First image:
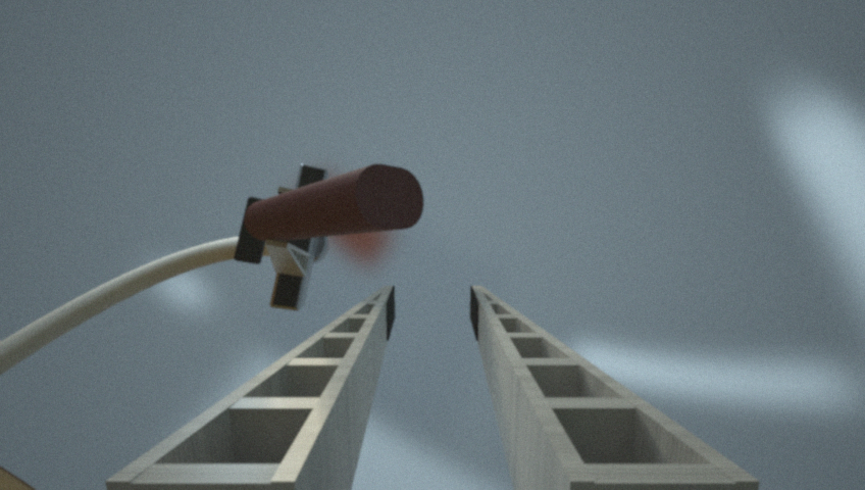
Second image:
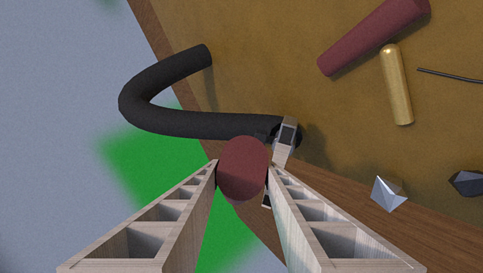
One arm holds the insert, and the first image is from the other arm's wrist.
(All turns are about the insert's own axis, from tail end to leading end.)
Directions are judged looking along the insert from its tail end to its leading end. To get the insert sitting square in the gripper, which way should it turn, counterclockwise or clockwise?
counterclockwise

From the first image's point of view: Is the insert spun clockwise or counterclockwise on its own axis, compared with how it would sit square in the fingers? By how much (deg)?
counterclockwise, 13°

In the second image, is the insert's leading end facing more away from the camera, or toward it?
away
